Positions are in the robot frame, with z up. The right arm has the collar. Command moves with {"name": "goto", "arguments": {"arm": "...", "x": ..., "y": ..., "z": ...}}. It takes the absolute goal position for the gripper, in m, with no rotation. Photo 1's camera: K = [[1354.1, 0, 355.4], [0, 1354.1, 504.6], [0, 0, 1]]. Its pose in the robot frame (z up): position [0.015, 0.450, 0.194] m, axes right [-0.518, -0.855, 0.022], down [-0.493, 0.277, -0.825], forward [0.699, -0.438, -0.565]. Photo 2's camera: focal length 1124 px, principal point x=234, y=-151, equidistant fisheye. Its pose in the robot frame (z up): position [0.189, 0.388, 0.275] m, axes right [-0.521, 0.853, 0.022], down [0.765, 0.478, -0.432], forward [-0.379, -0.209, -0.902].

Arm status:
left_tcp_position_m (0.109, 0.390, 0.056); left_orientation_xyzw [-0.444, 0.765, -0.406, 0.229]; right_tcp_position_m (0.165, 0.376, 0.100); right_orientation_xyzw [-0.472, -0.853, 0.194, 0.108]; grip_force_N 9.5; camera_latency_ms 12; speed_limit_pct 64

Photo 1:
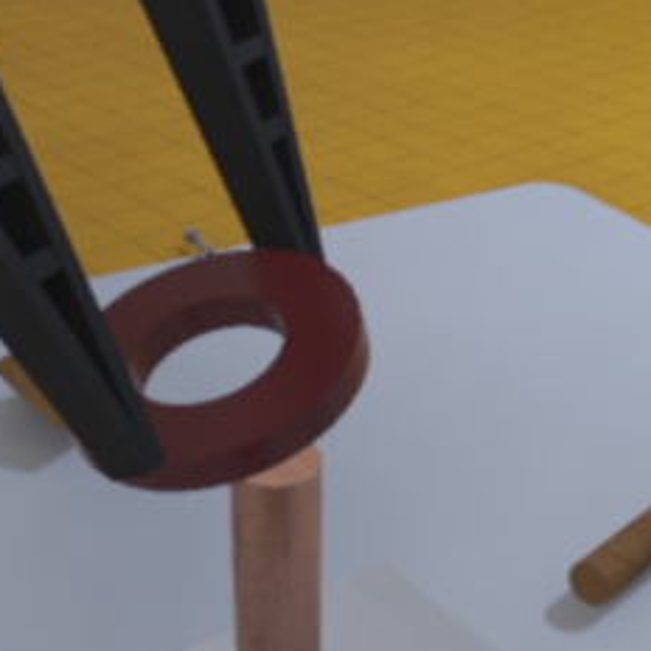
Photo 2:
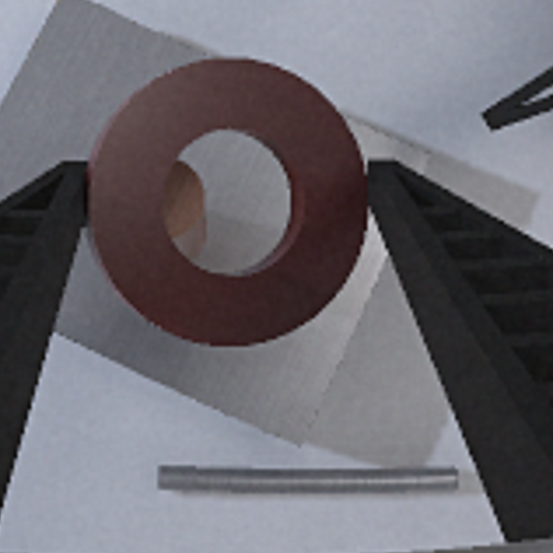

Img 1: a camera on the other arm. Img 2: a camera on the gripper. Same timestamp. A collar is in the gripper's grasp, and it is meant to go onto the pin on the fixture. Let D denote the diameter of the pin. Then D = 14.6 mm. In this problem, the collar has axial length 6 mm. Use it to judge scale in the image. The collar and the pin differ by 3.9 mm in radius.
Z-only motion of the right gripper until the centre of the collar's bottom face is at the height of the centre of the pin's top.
{"name": "goto", "arguments": {"arm": "right", "x": 0.165, "y": 0.376, "z": 0.082}}
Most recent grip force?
9.5 N
